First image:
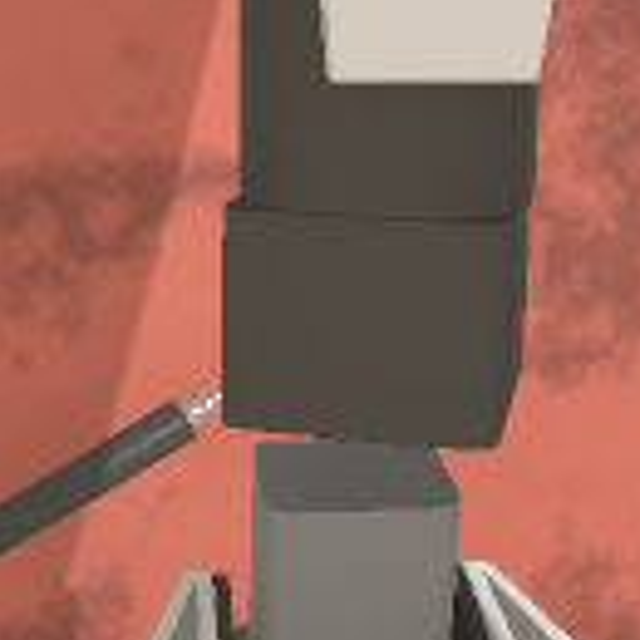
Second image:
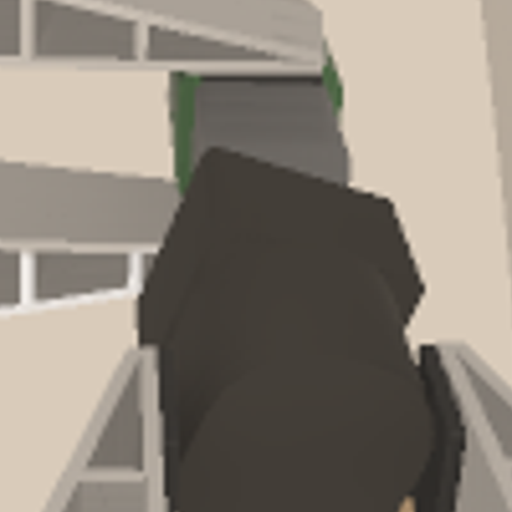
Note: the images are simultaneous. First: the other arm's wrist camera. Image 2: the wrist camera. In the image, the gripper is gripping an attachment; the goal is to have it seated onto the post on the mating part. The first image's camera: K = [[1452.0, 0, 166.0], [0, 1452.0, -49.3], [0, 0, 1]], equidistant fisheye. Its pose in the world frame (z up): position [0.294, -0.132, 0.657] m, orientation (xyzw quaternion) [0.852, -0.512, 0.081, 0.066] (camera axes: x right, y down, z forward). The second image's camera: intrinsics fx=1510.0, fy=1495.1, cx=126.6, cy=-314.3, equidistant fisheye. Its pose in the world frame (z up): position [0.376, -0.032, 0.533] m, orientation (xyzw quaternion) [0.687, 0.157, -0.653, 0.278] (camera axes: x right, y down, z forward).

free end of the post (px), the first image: [353, 472]
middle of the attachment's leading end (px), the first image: [380, 395]
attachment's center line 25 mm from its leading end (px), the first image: [388, 144]
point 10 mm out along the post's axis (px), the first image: [356, 380]
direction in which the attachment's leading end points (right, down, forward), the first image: [0.00, 1.00, 0.04]
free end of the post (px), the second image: [274, 210]
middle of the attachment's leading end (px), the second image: [264, 256]
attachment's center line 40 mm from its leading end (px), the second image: [299, 442]
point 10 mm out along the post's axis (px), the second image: [282, 246]
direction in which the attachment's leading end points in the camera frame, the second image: [-0.01, -0.14, 0.99]
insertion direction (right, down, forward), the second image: [-0.01, -0.14, 0.99]
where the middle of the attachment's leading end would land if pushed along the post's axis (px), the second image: [258, 223]
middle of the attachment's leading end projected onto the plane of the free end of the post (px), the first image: [376, 479]
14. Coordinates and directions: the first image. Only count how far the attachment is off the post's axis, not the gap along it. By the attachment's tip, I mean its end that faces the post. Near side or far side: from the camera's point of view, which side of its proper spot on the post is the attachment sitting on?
Near side
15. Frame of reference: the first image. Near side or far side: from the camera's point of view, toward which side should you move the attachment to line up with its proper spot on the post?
Far side
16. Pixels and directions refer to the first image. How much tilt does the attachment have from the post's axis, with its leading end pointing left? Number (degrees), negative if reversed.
0.0
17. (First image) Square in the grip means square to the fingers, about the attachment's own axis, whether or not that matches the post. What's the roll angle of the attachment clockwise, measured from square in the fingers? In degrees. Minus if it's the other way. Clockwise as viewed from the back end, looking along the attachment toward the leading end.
19.3
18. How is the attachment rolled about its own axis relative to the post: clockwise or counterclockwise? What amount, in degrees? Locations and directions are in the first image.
clockwise, 19.3°
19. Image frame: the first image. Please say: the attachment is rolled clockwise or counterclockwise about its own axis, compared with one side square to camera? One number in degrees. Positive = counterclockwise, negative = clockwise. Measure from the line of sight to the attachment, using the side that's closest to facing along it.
-9.7
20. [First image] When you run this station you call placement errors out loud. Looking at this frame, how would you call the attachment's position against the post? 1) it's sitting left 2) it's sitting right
2
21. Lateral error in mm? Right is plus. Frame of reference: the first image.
2.4 mm
